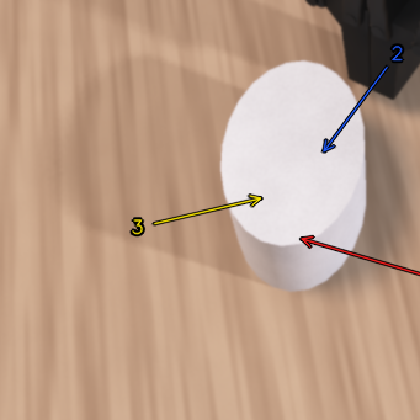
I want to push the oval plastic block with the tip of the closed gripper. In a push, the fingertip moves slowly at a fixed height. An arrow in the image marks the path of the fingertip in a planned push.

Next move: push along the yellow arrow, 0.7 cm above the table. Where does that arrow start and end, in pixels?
From [154, 223] to [260, 198]

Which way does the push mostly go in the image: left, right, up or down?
right

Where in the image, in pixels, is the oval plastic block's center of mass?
[297, 174]

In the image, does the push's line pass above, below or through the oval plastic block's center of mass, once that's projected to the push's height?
Through it

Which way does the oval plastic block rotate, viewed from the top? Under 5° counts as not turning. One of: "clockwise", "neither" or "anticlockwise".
neither
